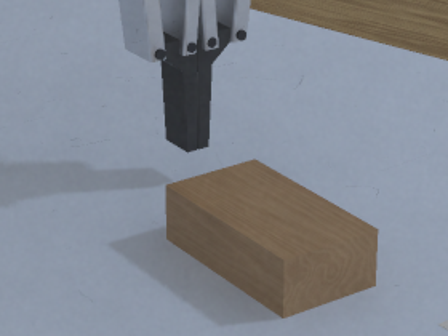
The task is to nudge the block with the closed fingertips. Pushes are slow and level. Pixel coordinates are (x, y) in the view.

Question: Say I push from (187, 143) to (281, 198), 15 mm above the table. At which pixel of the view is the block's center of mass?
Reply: (268, 234)

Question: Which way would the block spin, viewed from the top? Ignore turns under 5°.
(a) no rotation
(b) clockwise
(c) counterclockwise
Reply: b
